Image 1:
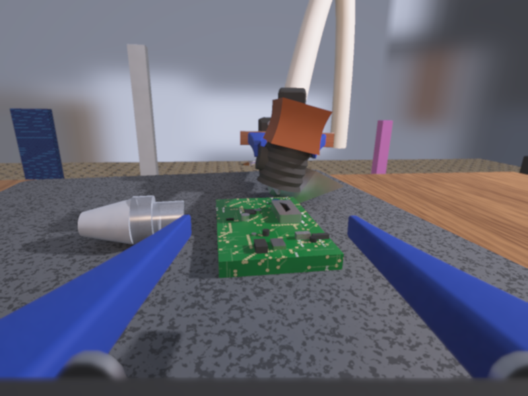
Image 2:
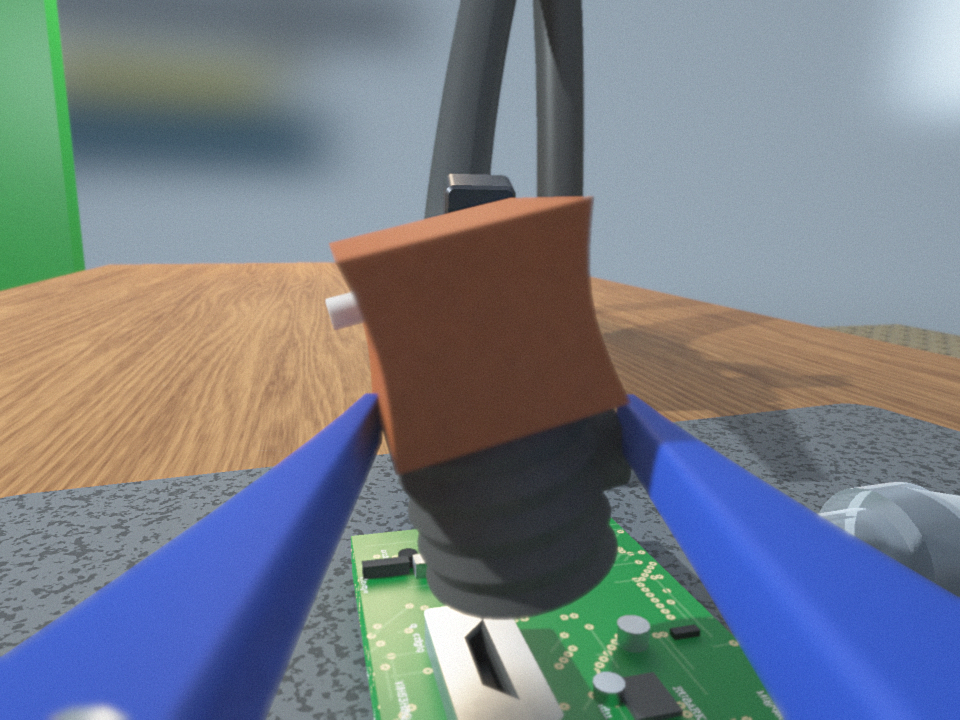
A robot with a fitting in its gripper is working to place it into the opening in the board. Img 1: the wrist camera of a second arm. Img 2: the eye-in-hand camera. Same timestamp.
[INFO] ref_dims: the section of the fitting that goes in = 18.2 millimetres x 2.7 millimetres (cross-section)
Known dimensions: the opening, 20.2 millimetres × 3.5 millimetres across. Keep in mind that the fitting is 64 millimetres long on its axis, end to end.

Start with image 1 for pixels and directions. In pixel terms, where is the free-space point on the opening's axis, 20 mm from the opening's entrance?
(286, 181)
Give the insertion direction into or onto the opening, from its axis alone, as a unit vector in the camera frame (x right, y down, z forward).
[-0.01, 0.95, 0.30]
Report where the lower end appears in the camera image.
(276, 191)
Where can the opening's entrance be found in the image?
(285, 206)
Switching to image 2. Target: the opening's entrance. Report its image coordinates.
(486, 657)
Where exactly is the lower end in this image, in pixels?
(526, 580)
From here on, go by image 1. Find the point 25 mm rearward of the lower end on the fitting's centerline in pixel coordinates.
(285, 159)
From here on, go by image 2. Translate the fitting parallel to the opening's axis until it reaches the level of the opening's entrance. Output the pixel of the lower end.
(525, 645)
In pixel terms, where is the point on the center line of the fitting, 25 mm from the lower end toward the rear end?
(496, 453)
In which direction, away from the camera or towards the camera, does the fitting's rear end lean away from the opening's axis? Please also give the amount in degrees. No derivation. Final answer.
5 degrees towards
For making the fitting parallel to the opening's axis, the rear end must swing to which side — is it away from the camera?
Yes
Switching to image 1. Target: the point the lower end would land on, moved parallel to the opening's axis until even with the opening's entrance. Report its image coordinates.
(276, 207)
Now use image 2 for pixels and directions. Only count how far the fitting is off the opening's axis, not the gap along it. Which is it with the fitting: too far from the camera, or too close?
Too far from the camera, 4.0 mm.
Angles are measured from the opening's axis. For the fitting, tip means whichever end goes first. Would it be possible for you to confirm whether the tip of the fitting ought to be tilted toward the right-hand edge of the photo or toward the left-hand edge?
It ought to be tilted toward the left-hand edge.
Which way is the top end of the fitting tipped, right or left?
It's tipped left.
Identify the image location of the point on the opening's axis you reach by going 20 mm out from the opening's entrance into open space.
(487, 552)
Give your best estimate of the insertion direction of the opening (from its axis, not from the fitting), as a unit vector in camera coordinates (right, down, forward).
[-0.01, 0.98, 0.20]
